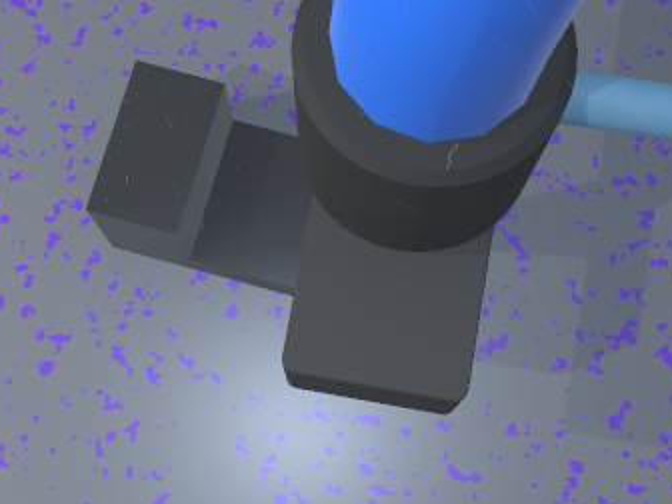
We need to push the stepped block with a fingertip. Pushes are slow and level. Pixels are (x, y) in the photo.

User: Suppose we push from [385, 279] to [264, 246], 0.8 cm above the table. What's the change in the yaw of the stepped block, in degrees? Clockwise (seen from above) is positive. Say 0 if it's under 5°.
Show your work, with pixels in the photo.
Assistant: In the photo, it goes mostly left.
The center of mass is at [198, 181]. Projected to the push's height, it's at [202, 191].
The push's line passes below the center of mass.
Pushing left, below the center of mass, turns it clockwise.
Answer: 6
